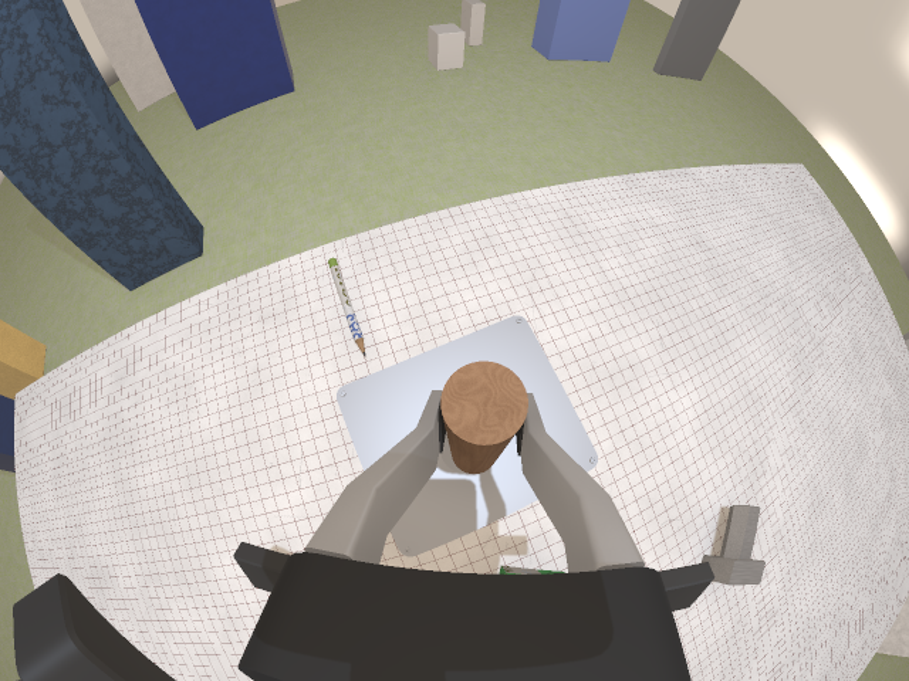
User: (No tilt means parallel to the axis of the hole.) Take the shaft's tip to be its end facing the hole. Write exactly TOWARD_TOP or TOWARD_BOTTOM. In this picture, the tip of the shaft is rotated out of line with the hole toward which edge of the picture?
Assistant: TOWARD_BOTTOM
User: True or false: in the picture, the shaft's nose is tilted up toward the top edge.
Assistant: False
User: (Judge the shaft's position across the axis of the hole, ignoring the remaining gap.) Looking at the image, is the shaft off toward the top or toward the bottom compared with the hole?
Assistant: It's off toward the bottom of the image.
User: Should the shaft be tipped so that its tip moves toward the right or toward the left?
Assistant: Its tip should move toward the left.
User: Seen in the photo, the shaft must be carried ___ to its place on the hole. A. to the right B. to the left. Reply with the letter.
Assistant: B
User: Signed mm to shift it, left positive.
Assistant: 6 mm
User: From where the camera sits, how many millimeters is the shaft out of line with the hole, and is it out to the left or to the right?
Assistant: 6 mm, to the right
